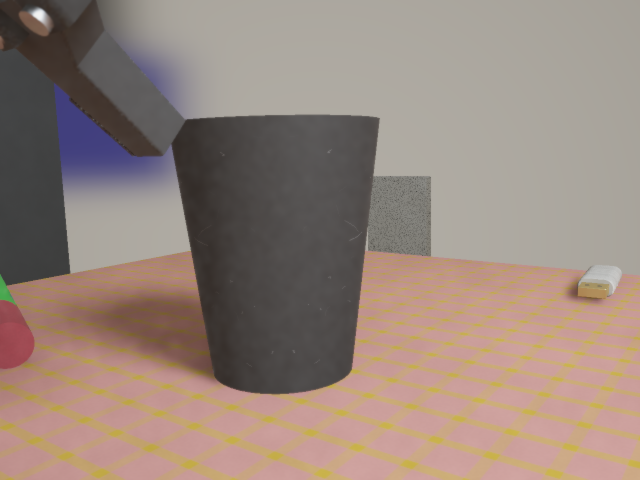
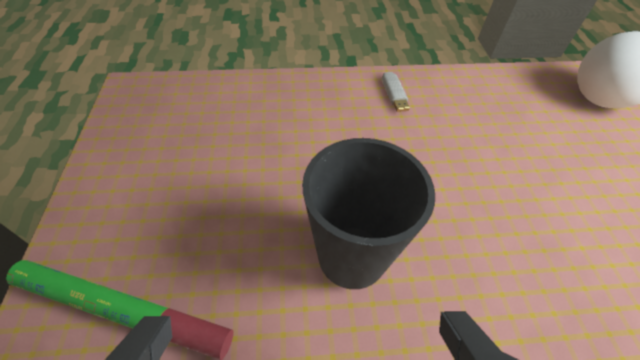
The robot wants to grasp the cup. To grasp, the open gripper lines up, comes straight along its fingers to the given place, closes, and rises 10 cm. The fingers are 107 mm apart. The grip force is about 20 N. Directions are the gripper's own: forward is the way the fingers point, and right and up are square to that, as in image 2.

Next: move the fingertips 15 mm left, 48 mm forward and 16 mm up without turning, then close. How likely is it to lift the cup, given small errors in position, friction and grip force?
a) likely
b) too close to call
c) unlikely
c

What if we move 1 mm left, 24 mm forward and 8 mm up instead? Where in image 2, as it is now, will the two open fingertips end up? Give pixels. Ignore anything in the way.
[188, 278] and [419, 275]
